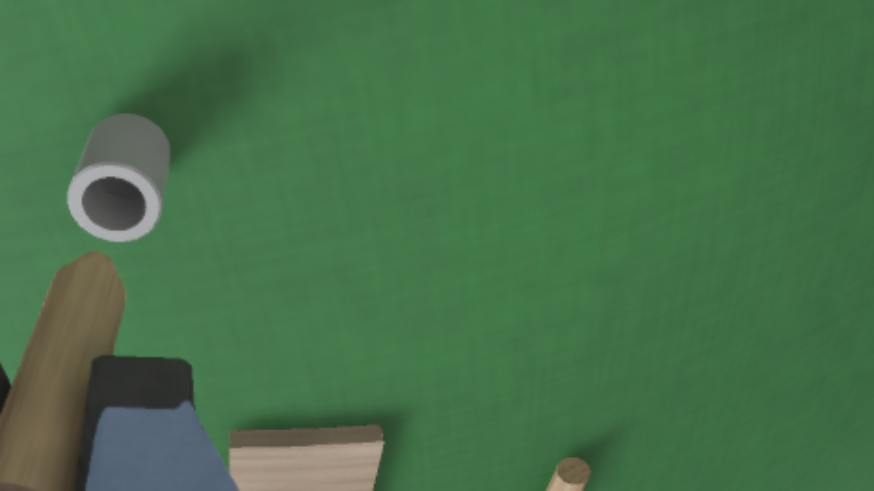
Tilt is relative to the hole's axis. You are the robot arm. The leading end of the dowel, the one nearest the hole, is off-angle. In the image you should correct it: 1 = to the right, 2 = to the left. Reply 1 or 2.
2
